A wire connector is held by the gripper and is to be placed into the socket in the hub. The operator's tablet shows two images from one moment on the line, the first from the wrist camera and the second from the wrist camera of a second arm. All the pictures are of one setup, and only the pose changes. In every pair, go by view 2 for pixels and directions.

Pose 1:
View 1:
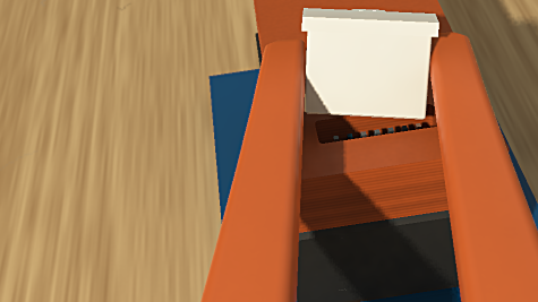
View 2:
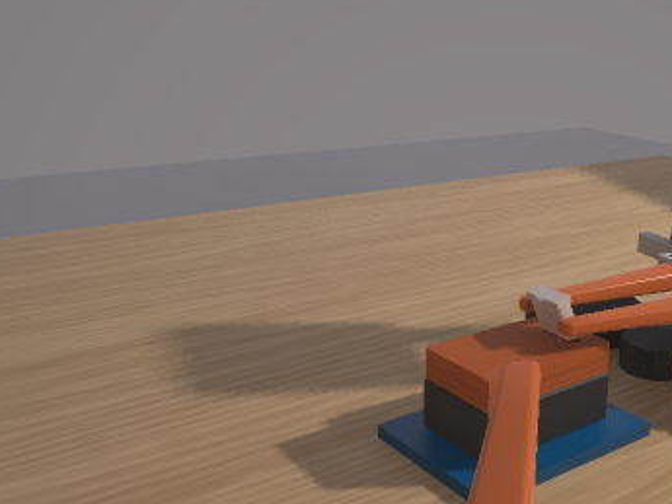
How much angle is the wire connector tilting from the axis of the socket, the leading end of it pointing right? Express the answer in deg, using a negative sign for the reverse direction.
20

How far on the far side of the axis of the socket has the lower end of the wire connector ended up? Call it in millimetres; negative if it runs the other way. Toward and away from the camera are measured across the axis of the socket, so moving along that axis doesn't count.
-1.9

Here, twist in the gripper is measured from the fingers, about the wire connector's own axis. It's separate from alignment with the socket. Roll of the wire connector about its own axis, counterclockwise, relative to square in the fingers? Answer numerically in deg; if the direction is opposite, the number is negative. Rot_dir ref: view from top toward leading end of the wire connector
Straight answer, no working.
1

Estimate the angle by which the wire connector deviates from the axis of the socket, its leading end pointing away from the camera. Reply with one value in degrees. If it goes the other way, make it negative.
8
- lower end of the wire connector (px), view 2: [560, 331]

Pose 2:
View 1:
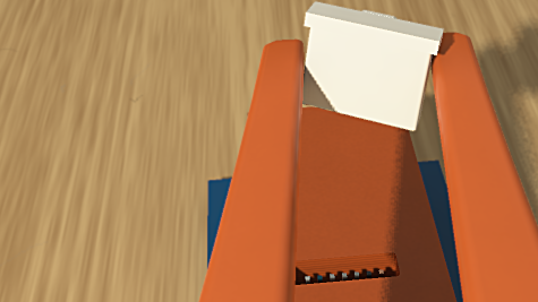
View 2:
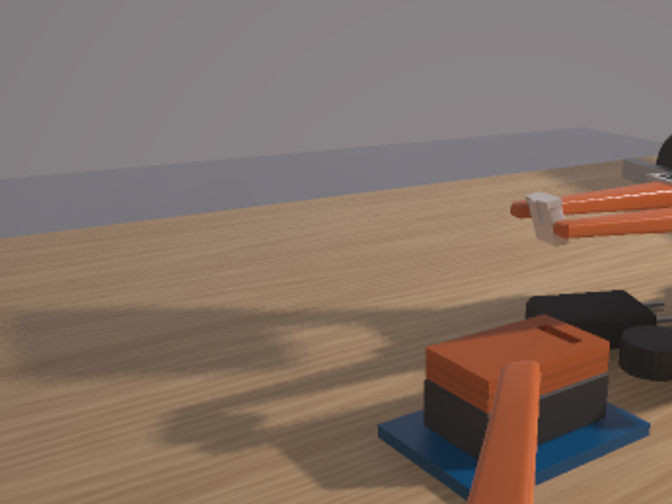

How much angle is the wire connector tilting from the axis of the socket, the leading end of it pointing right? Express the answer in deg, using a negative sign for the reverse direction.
16

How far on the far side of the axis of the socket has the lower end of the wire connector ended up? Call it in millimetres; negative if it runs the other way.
0.7

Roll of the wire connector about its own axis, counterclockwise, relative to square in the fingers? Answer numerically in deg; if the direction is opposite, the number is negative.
-13
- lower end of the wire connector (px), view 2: [552, 241]

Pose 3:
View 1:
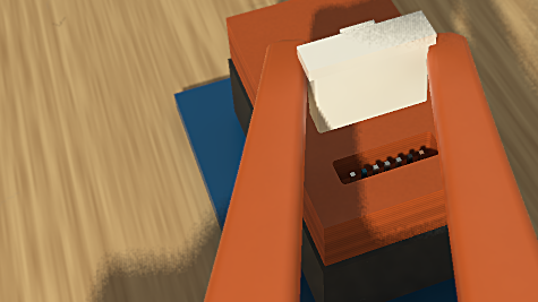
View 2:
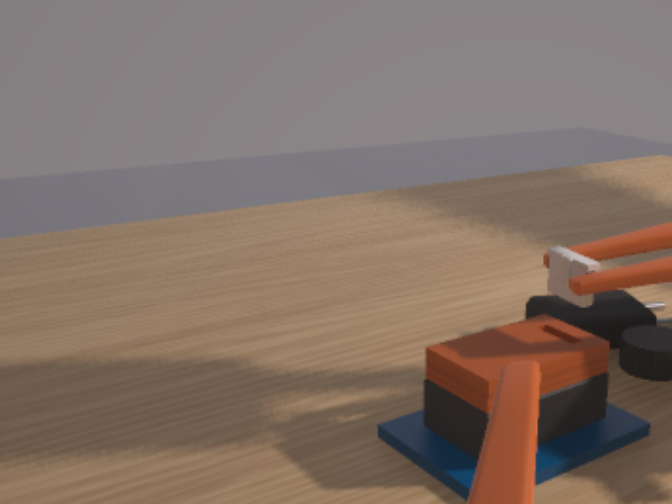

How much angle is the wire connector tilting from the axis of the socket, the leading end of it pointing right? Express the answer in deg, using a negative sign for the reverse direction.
-2

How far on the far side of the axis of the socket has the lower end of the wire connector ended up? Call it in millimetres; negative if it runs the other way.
-2.6

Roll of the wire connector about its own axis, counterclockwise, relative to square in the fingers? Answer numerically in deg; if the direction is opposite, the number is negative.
20

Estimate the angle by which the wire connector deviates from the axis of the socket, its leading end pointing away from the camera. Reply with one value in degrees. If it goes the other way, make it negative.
2
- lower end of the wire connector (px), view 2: [569, 298]

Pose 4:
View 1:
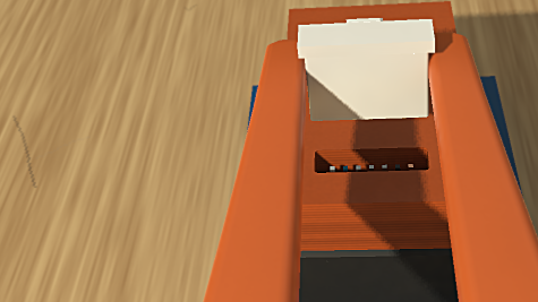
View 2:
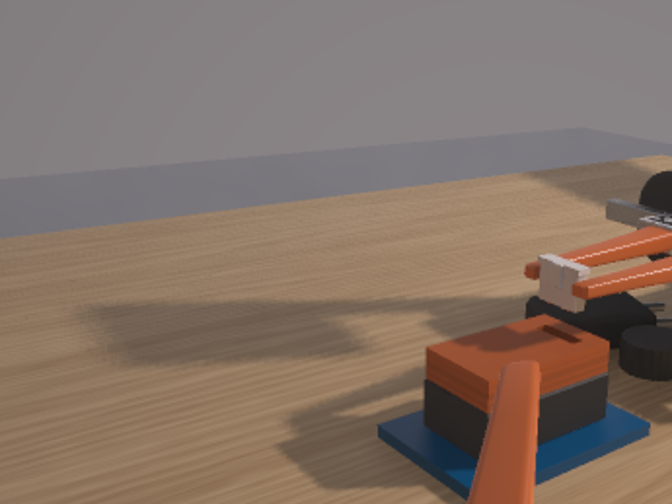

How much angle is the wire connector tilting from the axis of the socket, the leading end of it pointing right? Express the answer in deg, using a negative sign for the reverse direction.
0

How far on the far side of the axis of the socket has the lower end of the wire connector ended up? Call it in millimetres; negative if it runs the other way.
0.0

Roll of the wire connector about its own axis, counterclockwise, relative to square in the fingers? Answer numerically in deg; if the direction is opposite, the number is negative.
0

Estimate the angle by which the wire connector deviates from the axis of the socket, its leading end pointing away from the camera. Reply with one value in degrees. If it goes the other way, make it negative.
0
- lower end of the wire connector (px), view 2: [561, 304]
